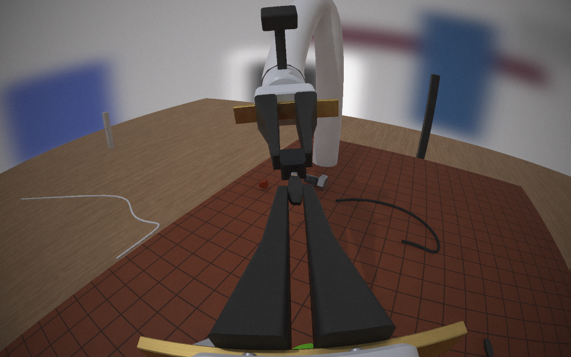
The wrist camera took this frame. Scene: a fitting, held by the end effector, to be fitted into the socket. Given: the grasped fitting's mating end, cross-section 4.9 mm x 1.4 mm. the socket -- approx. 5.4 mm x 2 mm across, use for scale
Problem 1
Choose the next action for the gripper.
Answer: Tilt the fitting's back end 6 degrees away from the camera, pivoting on its tip. Twist it 9 degrees counterclockwise, as seen from its back end. Shift the fitting 1 mm right. Then slide it straight in.
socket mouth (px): (295, 167)
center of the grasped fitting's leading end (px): (294, 172)
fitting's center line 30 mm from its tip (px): (295, 195)
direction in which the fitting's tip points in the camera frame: [0.00, -0.53, 0.85]
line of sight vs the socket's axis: 35 degrees
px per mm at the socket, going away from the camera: 1.0
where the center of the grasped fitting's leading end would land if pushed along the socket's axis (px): (293, 168)
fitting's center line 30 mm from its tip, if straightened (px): (297, 199)
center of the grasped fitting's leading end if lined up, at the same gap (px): (296, 172)
